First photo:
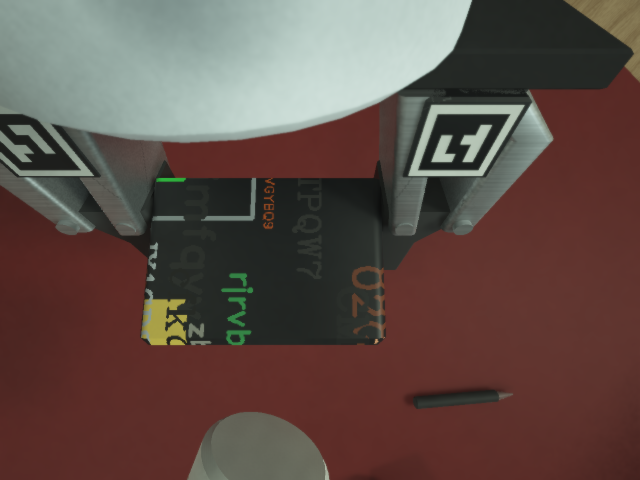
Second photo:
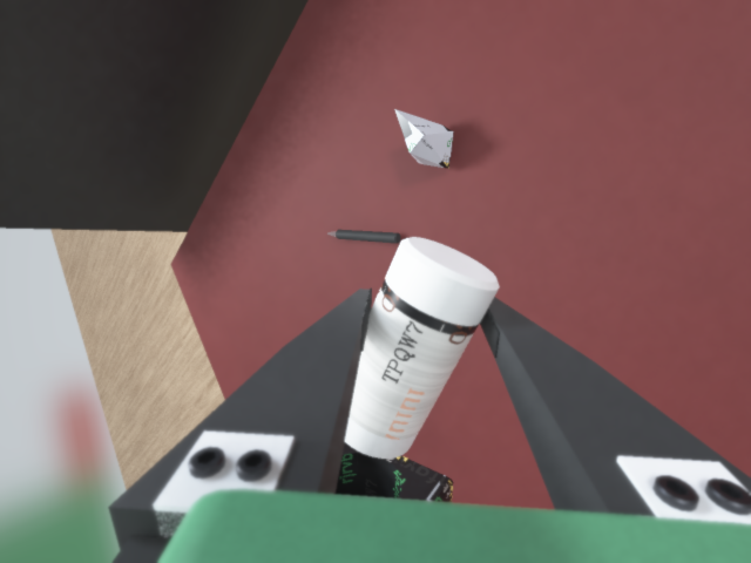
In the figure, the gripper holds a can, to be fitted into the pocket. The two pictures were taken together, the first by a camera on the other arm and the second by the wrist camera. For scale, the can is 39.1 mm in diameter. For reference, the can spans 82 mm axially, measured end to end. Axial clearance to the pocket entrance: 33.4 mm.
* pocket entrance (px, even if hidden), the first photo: [293, 331]
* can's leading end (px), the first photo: [270, 449]
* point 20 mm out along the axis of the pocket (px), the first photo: [292, 399]
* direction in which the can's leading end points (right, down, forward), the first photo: [0.36, -0.93, 0.05]
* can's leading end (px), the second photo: [369, 424]
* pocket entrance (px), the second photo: [358, 481]
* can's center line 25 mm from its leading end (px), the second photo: [391, 379]
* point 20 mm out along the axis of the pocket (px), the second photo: [359, 444]
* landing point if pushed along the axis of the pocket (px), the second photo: [368, 488]
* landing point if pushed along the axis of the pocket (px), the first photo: [273, 332]
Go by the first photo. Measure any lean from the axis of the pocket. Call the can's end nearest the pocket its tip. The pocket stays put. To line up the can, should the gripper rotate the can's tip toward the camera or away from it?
Rotate the tip 8.9° away from the camera.
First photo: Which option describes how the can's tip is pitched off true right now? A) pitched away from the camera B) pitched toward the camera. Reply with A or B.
B
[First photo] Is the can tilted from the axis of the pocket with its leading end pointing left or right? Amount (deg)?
20.0° right
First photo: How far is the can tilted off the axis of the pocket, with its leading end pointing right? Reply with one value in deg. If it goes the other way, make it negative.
+20.0
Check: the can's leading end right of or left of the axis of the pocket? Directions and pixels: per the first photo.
left
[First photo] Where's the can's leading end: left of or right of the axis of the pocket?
left
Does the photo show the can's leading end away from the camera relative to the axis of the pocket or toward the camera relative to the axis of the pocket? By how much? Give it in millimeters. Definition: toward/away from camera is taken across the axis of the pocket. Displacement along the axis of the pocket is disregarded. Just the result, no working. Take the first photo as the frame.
0.6 mm toward
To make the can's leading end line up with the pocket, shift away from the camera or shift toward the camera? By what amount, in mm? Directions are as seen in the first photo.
0.6 mm away
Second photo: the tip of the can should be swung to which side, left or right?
right
